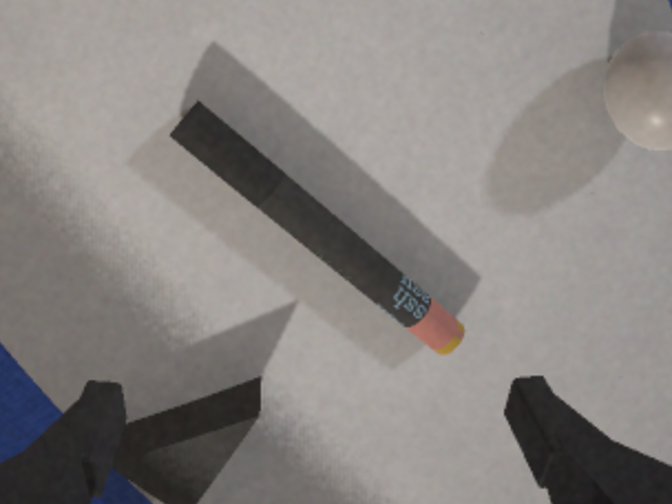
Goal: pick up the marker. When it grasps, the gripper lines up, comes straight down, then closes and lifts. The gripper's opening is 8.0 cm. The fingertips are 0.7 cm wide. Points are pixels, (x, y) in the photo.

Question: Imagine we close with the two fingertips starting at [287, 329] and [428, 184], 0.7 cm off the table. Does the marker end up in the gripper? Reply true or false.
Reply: true
